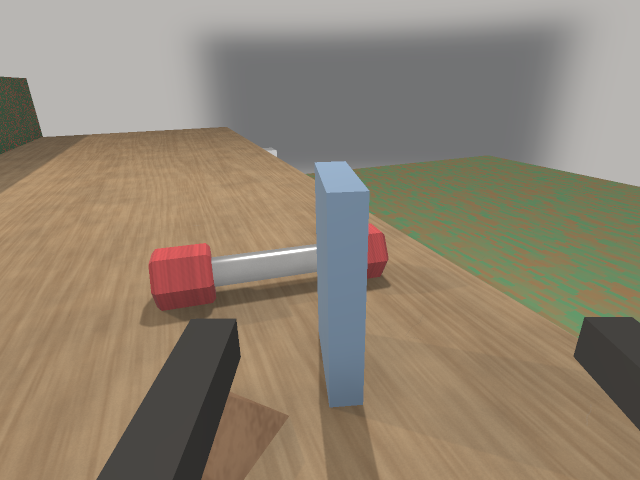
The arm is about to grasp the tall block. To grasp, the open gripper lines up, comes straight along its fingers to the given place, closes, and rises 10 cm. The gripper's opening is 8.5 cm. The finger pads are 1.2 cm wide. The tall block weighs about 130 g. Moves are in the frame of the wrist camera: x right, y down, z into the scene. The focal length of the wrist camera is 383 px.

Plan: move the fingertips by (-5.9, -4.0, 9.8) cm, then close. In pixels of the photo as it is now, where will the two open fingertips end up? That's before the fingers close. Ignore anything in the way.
(165, 209) and (330, 207)

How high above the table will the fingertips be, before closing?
10.1 cm

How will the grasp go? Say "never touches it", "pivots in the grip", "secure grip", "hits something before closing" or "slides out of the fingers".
hits something before closing

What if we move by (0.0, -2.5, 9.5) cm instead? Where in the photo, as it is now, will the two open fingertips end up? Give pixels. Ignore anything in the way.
(279, 237) and (448, 236)

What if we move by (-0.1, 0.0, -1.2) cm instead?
(225, 347) and (608, 346)

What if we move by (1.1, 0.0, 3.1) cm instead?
(292, 311) and (545, 310)
